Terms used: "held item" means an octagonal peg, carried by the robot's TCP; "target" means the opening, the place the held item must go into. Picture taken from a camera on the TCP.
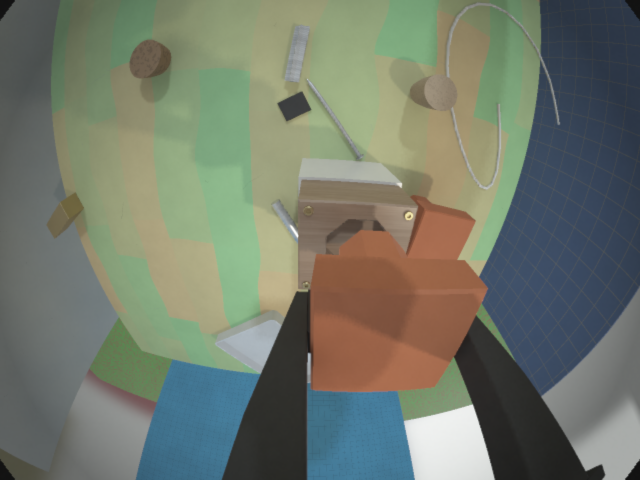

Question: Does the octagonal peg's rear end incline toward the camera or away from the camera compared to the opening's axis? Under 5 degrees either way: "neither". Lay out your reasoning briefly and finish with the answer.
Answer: If it were straight, the octagonal peg would be seen about 39° from end-on
It's seen about 31° from end-on
Its rear end leans 39 - 31 = 8° toward the camera, so its tip points away from the camera
Answer: Toward

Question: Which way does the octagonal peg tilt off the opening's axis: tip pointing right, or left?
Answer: Right

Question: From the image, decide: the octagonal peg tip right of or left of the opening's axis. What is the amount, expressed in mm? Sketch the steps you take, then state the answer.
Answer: Tip at [370, 260], opening at [358, 249]
Gap along the axis ≈ 14.0 mm
Pushed straight in, it lands at [366, 246]
Its miss has a component of 8.4 px right
Scale that way ≈ 1.71 px/mm
Offset = 8.4 / 1.71 = 4.9 mm
Answer: Right, 4.9 mm

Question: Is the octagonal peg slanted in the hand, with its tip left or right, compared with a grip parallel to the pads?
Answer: Right
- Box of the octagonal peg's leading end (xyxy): [337, 230, 403, 287]
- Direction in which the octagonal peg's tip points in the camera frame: [0.06, -0.42, 0.91]
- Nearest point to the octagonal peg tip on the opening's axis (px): [362, 264]
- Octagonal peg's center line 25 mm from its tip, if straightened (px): [381, 293]
